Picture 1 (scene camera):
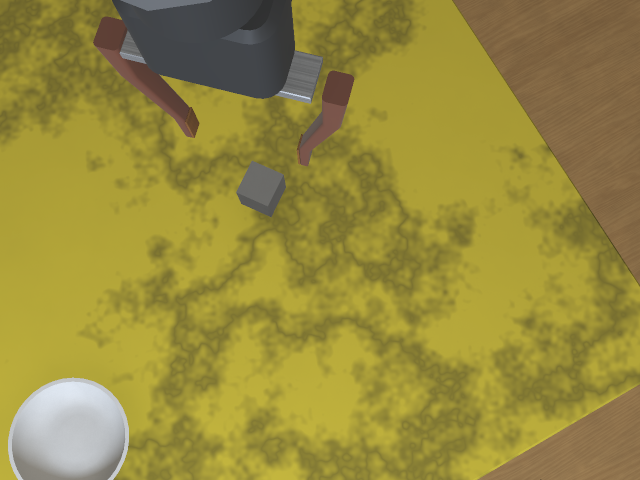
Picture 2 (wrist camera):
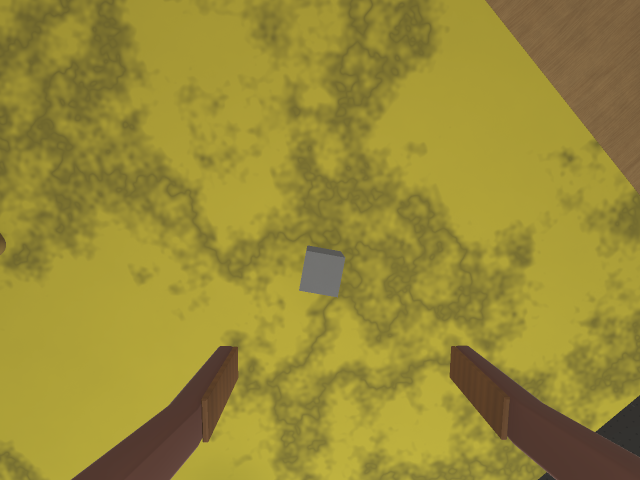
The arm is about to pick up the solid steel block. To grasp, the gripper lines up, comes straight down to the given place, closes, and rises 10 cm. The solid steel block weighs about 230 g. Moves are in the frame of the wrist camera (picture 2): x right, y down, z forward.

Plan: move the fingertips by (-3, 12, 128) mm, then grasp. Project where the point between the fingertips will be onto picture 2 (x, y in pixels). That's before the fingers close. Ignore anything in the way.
(326, 305)

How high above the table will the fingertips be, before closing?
17 mm

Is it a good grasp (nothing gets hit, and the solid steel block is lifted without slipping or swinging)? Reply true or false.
false

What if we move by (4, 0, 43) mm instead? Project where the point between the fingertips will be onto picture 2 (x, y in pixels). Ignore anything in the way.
(345, 322)

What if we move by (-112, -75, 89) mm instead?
(161, 187)

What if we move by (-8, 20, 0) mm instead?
(319, 421)
